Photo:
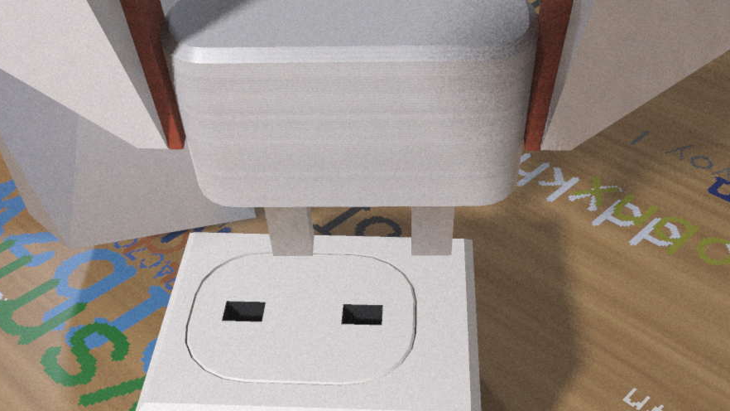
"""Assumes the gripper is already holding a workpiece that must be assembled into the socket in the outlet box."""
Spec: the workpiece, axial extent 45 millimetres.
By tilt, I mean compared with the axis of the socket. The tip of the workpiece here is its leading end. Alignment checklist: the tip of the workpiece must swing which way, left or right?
left
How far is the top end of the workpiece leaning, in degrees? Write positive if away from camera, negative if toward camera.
-10°
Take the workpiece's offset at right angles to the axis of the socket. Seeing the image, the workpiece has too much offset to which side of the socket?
The right
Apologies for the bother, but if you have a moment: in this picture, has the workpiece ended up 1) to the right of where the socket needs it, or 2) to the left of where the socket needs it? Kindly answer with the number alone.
1
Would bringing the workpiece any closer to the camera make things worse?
Yes
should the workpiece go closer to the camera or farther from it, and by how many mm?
farther from the camera, 9.3 mm
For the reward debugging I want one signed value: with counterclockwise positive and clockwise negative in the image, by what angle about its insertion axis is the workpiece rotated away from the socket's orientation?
2°
